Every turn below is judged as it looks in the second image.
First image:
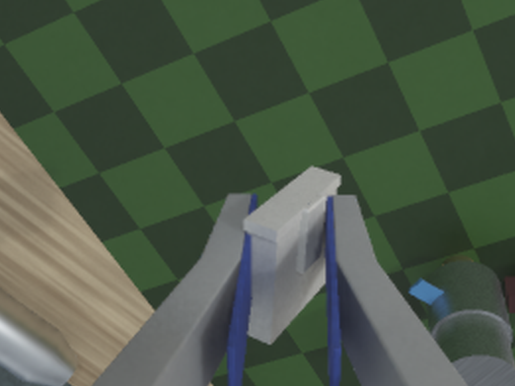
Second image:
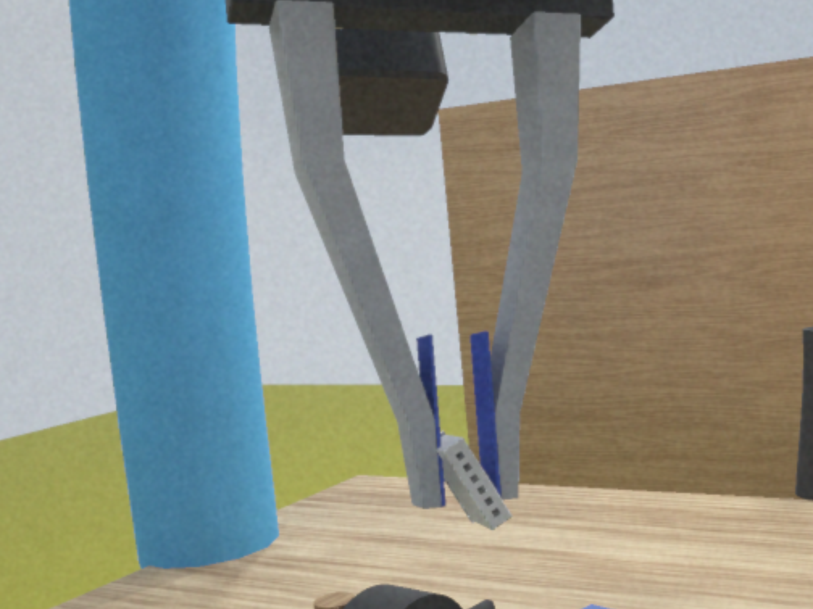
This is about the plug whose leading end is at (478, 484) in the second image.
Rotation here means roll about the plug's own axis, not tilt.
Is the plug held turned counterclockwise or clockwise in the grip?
counterclockwise

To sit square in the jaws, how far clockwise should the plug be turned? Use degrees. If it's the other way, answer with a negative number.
28
